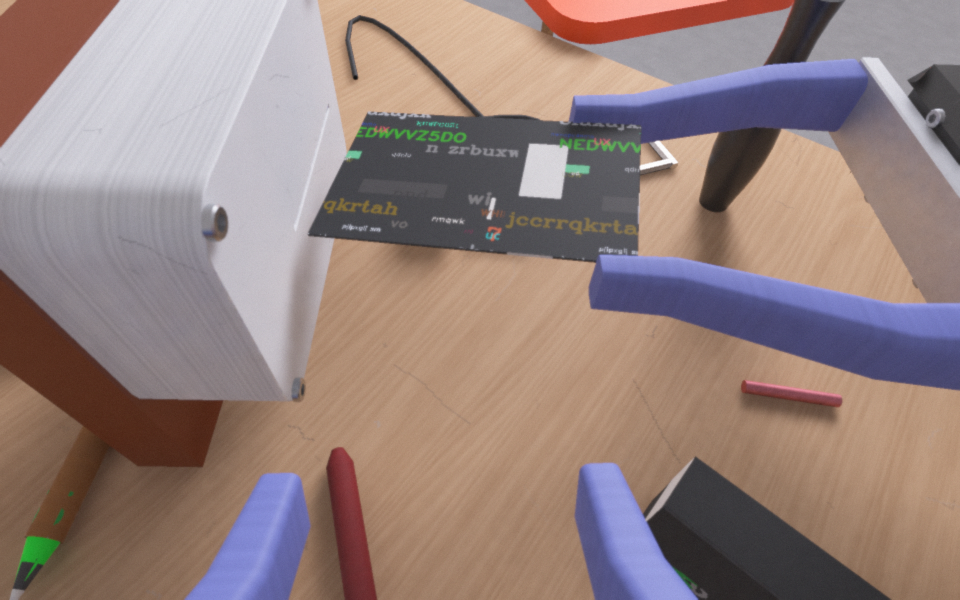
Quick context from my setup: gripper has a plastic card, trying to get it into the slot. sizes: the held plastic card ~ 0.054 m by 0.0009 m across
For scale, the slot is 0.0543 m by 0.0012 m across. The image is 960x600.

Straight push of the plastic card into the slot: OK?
Not yet. Tilt the plastic card's rear end 12° to the far side, pivoting on its tip. Move the plastic card 0.0017 m toward the top of the picture and 0.0011 m to the far side. Then guide it straight in.
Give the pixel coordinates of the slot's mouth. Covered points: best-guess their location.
(313, 161)
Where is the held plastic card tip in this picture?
(340, 167)
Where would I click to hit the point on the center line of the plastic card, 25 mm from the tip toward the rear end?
(421, 173)
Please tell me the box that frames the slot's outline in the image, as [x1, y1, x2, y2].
[295, 106, 328, 226]
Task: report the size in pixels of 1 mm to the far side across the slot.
0.9
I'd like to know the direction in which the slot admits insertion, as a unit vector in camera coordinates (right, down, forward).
[-1.00, -0.03, -0.03]
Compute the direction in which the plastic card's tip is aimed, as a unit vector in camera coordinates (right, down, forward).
[-0.98, -0.11, 0.17]
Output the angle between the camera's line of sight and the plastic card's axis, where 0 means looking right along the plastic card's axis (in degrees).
65
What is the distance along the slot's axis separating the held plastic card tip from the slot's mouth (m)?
0.0080
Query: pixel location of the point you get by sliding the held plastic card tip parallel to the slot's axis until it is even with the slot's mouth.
(312, 167)
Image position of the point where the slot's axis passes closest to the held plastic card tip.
(341, 162)
